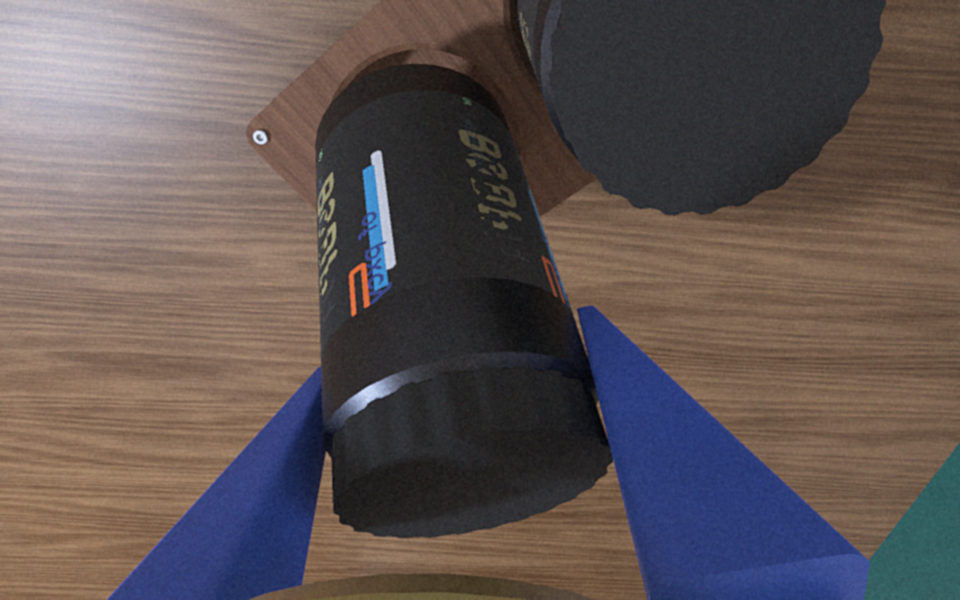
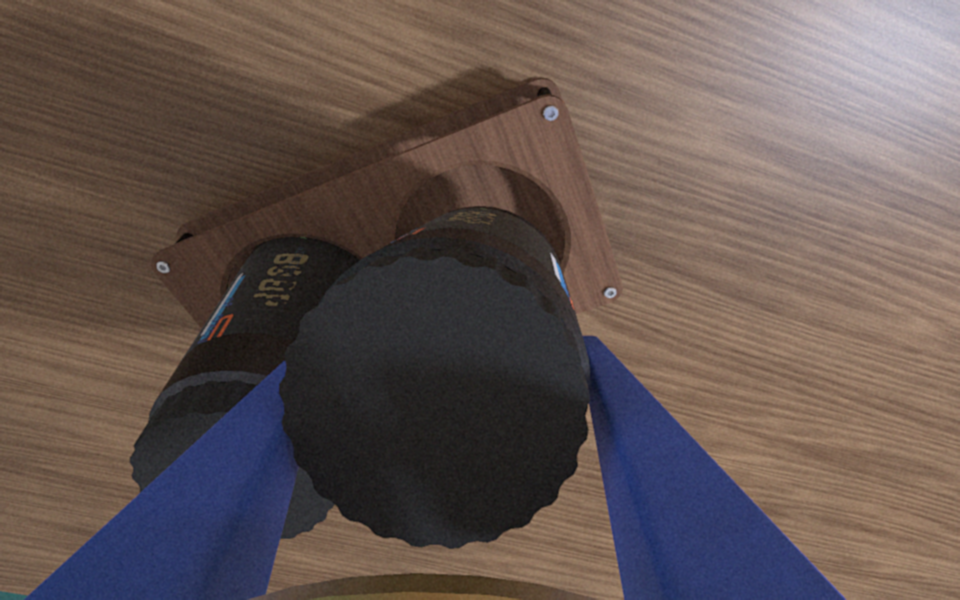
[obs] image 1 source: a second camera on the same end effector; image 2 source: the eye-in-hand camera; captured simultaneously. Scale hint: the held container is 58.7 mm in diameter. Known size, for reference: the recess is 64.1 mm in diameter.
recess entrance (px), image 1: (426,151)
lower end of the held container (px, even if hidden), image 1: (414,148)
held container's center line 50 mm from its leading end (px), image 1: (436,272)
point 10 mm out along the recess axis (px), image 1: (423,162)
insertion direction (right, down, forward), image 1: [-0.01, -0.56, 0.83]
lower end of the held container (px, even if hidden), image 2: (480,288)
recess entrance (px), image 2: (480,248)
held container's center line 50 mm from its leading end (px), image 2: (466,325)
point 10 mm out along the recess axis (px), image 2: (480,261)
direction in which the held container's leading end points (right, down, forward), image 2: [0.08, -0.23, 0.97]
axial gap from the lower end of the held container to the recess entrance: 16.8 mm
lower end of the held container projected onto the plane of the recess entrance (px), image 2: (480,264)
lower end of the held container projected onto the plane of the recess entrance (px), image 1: (418,131)

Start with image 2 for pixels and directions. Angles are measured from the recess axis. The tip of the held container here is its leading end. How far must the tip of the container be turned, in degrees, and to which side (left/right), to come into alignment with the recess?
5 degrees, left

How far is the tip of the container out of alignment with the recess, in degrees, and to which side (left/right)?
5 degrees, right

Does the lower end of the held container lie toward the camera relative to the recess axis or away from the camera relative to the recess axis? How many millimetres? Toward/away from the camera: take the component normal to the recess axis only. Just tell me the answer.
away, 7.1 mm

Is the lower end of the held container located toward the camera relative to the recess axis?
no

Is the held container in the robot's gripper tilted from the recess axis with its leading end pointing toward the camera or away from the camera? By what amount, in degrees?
away, 21 degrees

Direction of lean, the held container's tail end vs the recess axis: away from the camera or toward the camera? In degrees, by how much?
toward, 21 degrees

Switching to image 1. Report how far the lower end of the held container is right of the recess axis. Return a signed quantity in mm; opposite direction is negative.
-3.9

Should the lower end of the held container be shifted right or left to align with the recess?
right
